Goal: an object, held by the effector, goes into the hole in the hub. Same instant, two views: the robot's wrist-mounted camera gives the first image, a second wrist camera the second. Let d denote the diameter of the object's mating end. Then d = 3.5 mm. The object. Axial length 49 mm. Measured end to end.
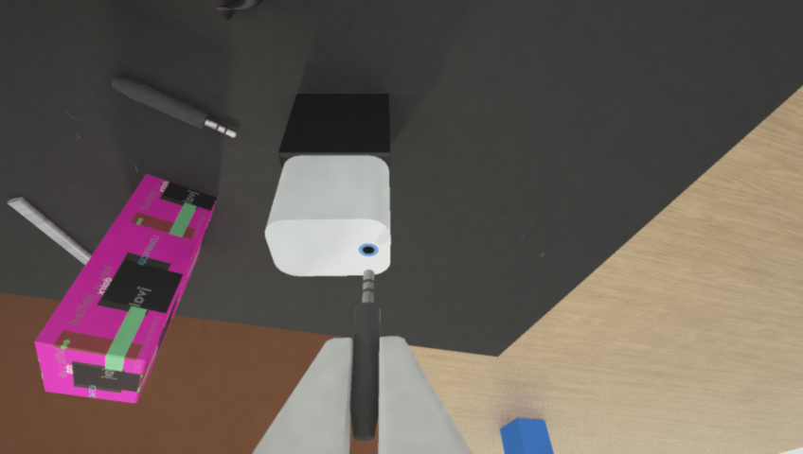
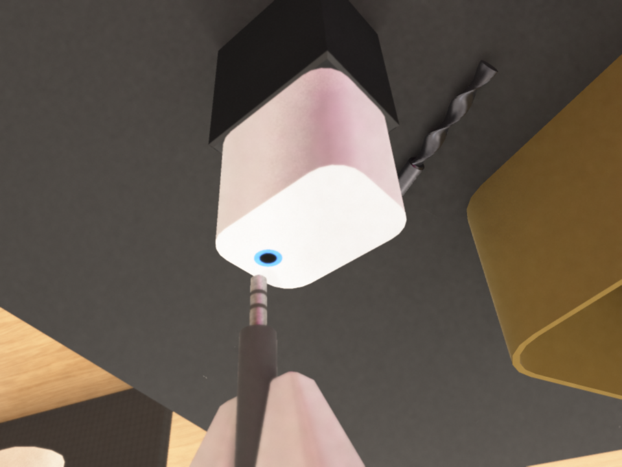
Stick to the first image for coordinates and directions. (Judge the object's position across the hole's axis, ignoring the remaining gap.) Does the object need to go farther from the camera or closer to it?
Closer to the camera, by 3 mm.
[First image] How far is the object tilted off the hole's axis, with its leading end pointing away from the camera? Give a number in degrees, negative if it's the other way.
0.0
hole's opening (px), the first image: (368, 250)
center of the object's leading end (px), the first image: (368, 271)
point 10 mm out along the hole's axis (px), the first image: (367, 274)
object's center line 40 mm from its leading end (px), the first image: (365, 398)
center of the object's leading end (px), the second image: (258, 277)
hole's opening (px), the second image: (268, 258)
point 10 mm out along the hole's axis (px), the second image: (268, 294)
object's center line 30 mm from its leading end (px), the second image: (257, 410)
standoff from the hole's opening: 7 mm
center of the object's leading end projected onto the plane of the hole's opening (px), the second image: (259, 253)
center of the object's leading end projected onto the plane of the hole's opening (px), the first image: (369, 255)
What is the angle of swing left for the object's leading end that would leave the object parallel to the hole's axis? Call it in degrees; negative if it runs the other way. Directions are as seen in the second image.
0.0
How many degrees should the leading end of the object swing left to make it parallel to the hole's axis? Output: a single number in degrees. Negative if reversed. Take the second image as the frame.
0.0
